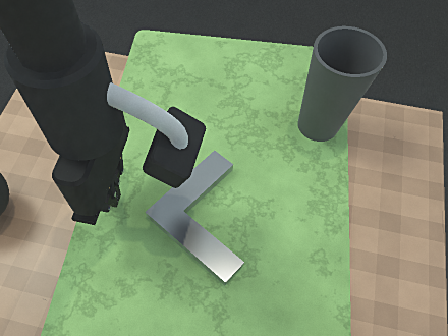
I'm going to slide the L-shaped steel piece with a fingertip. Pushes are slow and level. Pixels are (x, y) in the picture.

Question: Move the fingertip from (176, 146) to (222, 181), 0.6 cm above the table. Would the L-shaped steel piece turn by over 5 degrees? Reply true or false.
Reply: true
